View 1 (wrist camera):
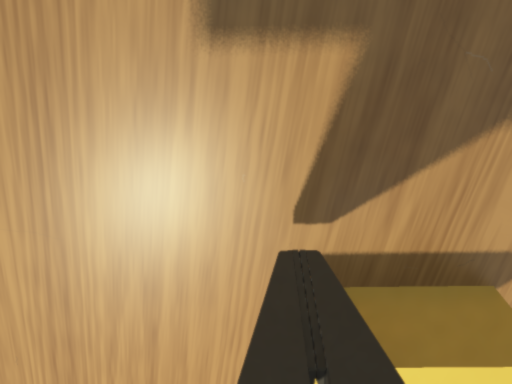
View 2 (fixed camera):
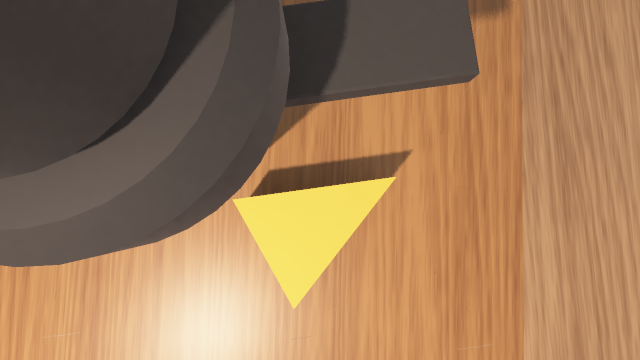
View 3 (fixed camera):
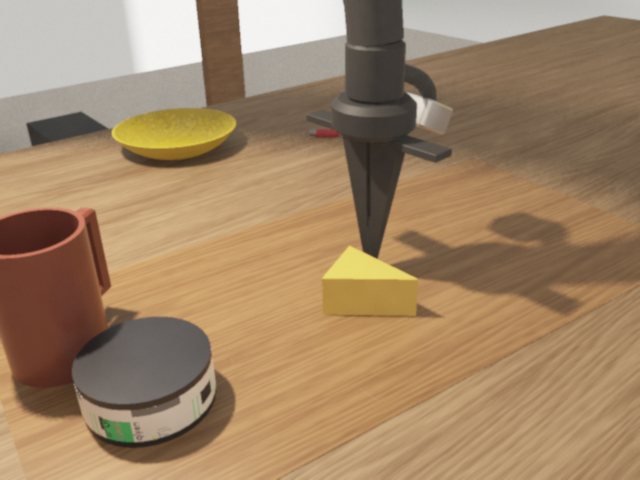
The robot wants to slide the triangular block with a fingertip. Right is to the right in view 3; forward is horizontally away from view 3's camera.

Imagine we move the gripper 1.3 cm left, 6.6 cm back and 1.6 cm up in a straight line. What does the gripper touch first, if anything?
The triangular block
